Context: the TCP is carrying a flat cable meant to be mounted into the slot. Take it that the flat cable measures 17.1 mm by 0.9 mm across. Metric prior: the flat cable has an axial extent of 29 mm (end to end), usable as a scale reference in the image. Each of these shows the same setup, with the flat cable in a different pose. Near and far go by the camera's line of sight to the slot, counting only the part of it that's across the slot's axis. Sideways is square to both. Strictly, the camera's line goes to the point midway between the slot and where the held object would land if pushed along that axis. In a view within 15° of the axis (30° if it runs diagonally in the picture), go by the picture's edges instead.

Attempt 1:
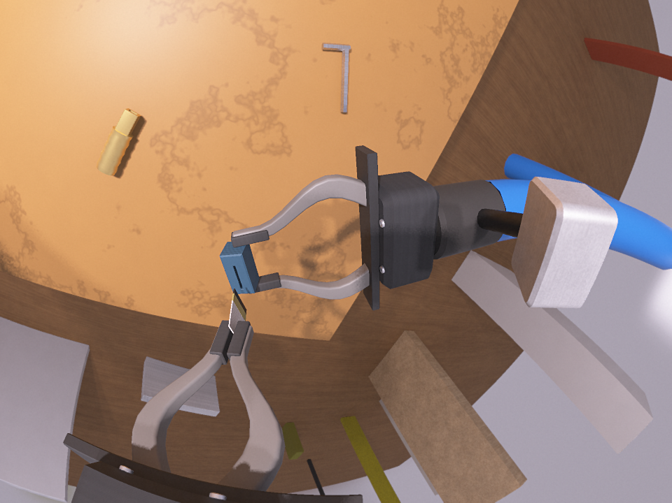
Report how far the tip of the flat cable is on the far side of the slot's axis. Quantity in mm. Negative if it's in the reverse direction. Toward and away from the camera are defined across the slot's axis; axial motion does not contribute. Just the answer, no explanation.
3.2
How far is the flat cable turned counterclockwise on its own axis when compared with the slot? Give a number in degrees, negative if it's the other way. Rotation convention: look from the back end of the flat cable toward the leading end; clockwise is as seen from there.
7
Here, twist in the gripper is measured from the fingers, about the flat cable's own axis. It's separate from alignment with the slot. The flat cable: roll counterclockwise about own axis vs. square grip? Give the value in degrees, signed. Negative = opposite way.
11
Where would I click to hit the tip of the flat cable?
[240, 299]
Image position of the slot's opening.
[238, 278]
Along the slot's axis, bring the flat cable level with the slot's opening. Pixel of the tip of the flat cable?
[245, 285]
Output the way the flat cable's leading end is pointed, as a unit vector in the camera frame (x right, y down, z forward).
[-0.18, -0.53, 0.83]

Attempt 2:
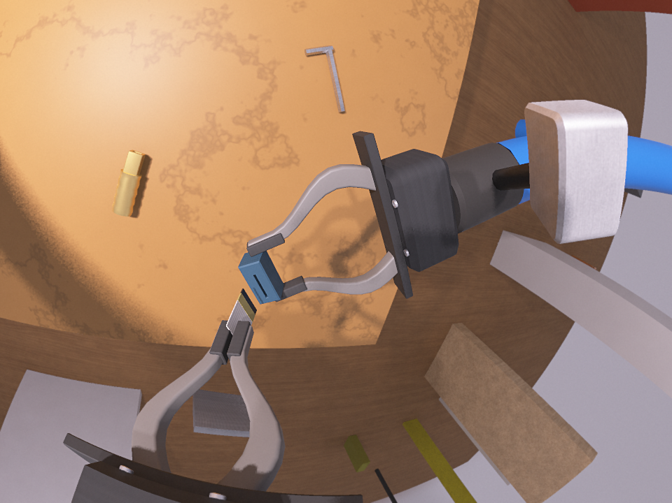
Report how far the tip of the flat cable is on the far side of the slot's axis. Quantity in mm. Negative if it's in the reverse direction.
3.5
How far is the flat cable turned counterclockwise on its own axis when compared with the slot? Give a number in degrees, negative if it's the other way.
0
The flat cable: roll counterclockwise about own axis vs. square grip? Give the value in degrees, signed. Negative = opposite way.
16
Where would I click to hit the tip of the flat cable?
[249, 299]
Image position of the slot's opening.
[260, 286]
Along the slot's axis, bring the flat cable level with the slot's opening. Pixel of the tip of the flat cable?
[253, 288]
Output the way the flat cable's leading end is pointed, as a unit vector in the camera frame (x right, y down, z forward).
[0.04, -0.53, 0.85]

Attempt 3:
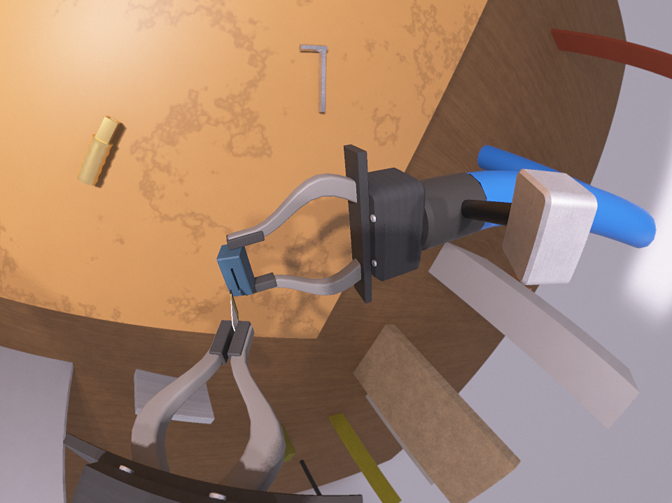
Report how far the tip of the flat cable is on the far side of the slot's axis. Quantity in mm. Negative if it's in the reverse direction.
4.4
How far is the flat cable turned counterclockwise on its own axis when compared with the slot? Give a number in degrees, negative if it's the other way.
-4
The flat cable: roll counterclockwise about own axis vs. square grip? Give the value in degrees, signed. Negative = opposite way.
0
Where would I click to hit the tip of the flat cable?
[234, 301]
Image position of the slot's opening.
[235, 280]
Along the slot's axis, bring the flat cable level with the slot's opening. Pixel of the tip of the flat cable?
[237, 286]
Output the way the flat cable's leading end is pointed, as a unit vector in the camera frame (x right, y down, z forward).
[-0.32, -0.48, 0.81]

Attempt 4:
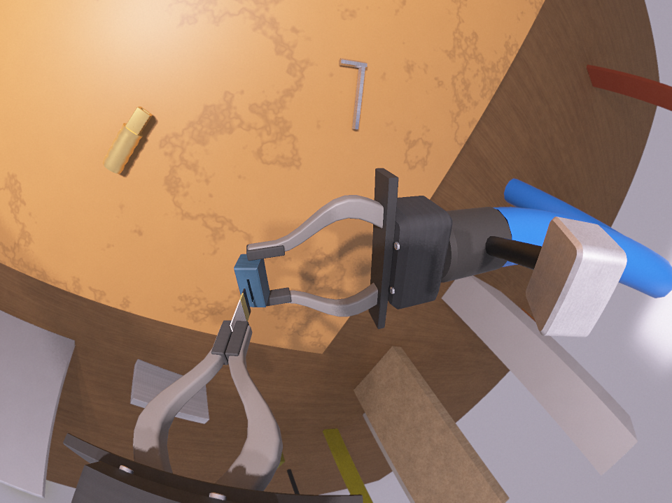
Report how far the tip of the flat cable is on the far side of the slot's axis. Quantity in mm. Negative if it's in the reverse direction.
0.0
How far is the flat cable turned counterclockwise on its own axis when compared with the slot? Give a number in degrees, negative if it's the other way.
0
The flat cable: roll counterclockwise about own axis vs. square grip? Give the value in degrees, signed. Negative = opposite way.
0
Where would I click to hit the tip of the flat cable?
[247, 300]
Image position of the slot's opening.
[250, 291]
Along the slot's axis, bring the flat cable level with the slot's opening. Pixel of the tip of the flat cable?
[250, 291]
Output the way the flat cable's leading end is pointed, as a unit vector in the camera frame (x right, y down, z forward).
[-0.01, -0.52, 0.86]

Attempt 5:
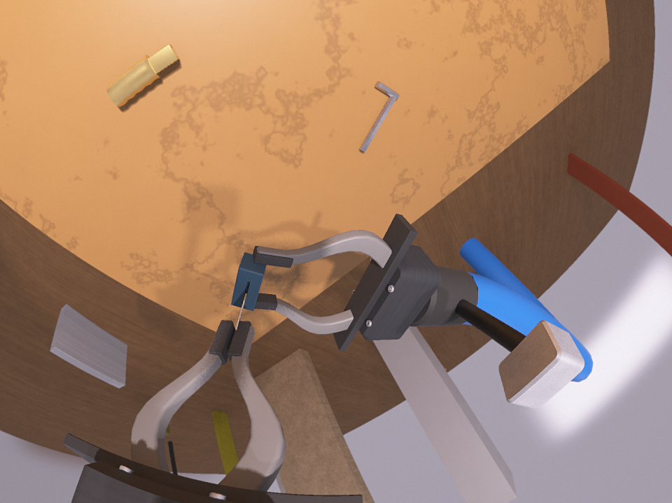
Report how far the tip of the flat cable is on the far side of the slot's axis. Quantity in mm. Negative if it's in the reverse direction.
3.0
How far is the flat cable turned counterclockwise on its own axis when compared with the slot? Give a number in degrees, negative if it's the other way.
-1
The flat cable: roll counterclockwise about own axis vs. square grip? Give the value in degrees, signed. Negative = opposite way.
-23
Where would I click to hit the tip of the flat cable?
[244, 299]
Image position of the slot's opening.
[245, 293]
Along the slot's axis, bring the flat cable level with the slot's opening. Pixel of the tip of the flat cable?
[245, 297]
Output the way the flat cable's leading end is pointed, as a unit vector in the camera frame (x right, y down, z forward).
[-0.06, -0.53, 0.85]

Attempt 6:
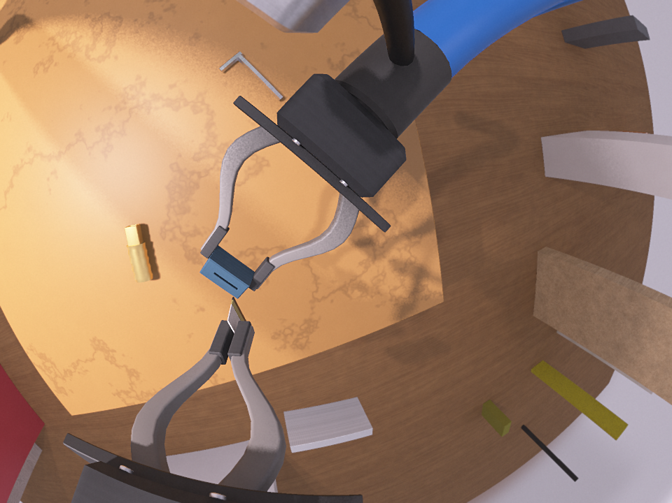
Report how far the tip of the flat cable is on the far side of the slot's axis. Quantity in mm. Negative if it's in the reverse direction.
3.8
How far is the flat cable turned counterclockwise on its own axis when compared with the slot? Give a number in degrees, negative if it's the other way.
-30
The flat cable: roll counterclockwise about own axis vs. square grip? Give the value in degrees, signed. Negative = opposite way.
18
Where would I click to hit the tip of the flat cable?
[239, 309]
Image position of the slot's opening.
[225, 281]
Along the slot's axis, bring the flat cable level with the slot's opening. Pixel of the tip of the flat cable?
[244, 295]
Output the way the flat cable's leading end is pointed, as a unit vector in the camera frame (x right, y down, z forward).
[-0.24, -0.26, 0.94]
